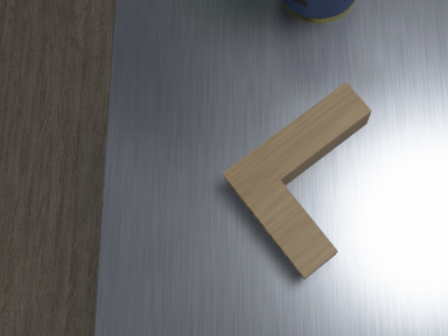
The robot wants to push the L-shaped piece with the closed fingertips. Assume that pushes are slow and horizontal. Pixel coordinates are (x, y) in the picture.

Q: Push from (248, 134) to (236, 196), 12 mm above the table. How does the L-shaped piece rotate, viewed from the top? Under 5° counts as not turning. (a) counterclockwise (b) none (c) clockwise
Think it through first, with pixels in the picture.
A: In the picture, it goes mostly down.
The center of mass is at (296, 176).
The push's line passes left of the center of mass.
Pushing down, left of the center of mass, turns it counterclockwise.
Answer: a
